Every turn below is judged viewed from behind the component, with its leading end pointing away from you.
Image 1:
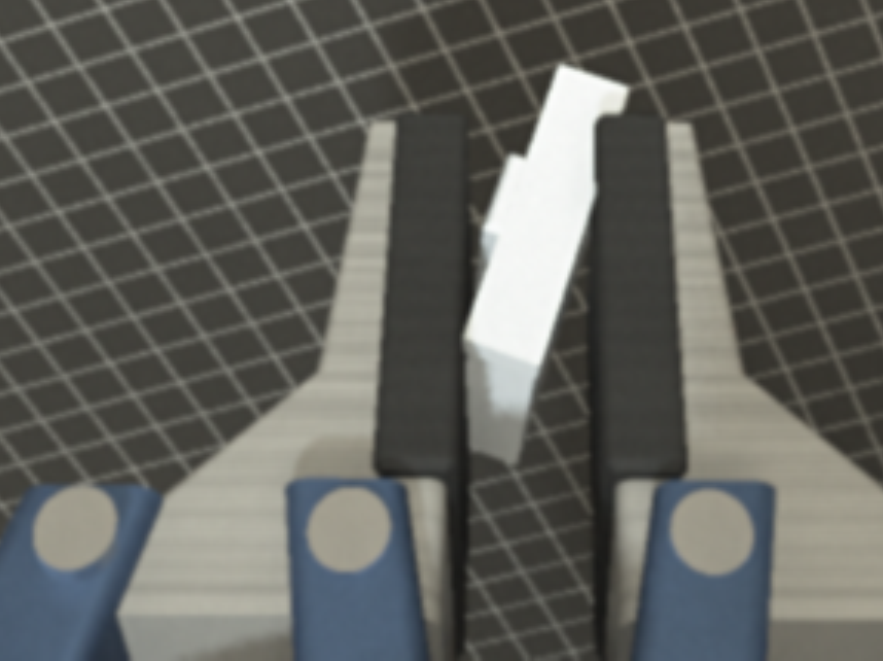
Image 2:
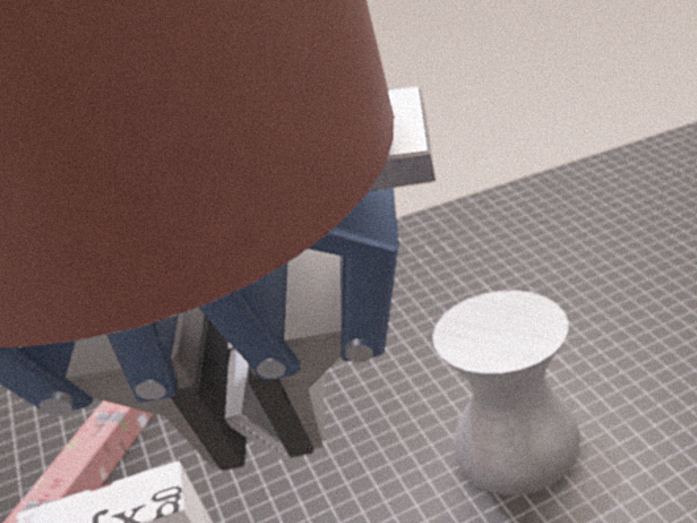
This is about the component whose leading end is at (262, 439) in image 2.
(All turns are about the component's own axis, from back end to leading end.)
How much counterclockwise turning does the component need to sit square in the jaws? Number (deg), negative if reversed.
18
